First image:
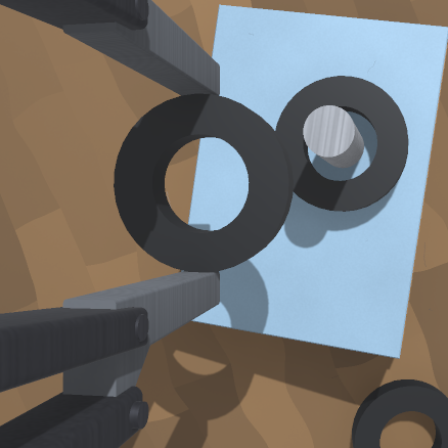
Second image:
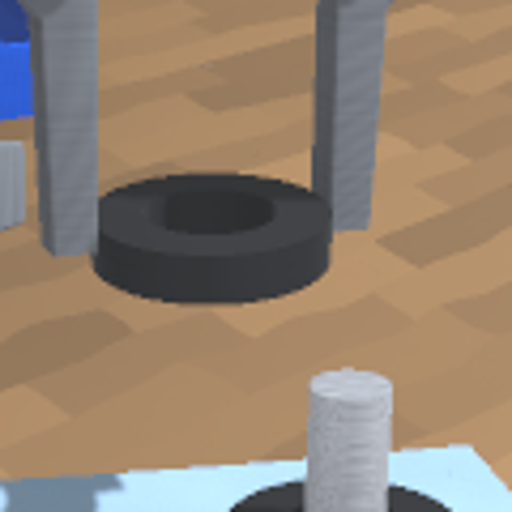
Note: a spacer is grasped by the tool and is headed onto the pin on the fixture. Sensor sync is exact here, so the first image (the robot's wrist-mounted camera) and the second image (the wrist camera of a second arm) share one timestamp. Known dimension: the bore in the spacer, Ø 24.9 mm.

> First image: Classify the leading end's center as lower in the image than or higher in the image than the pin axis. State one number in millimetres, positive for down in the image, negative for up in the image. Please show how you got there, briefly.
Leading end at [209, 184], pin at [328, 131]
Gap along the axis ≈ 16.1 mm
Pushed straight on, it lands at [227, 187]
Its miss has a component of 54.3 px down in the image
Scale that way ≈ 3.46 px/mm
Offset = 54.3 / 3.46 = 15.7 mm
Answer: 15.7
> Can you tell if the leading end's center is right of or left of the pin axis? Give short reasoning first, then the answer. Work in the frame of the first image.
Leading end at [209, 184], pin at [328, 131]
Gap along the axis ≈ 16.1 mm
Pushed straight on, it lands at [227, 187]
Its miss has a component of 101.3 px left
Scale that way ≈ 3.39 px/mm
Offset = 101.3 / 3.39 = 29.9 mm
Answer: left
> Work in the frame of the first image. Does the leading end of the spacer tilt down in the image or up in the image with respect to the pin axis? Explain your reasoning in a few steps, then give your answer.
Leading end at [209, 184]
10 mm back along its center line: [199, 183]
If it were straight, that would be at [197, 181]
The difference has a component of 1.8 px down in the image
At about 3.99 px/mm, that's 1.8 / 3.99 = 0.5 mm
Its rear end leans asin(0.5 / 10) = 3° that way, so its leading end points up in the image
Answer: up
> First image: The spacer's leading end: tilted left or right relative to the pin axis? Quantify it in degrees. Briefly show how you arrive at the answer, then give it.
Leading end at [209, 184]
10 mm back along its center line: [199, 183]
If it were straight, that would be at [197, 181]
The difference has a component of 2.4 px right
At about 3.82 px/mm, that's 2.4 / 3.82 = 0.6 mm
Its rear end leans asin(0.6 / 10) = 3° that way, so its leading end points left
Answer: 3 degrees left
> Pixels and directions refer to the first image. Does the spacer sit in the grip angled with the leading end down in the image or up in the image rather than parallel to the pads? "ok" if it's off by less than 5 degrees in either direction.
ok
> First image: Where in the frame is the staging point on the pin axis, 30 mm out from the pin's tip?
[312, 113]
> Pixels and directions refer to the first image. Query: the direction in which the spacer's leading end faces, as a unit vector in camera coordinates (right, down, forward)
[0.09, -0.05, 0.99]
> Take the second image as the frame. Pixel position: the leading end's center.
[211, 258]
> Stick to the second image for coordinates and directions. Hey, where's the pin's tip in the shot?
[351, 385]
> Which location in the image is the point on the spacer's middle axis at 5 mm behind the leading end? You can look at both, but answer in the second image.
[210, 233]
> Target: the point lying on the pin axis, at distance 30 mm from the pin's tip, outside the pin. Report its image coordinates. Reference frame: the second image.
[358, 222]
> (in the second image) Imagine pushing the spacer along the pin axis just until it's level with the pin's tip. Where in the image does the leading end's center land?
[209, 339]
